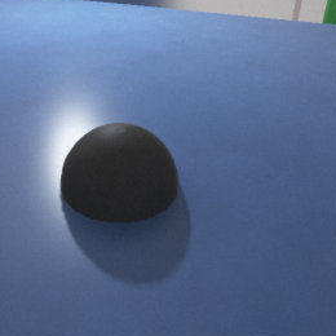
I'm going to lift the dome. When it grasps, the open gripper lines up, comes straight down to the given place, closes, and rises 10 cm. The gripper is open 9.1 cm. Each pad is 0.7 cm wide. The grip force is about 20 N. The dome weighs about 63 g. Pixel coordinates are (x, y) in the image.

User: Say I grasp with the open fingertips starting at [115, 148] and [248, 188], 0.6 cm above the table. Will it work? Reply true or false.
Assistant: false
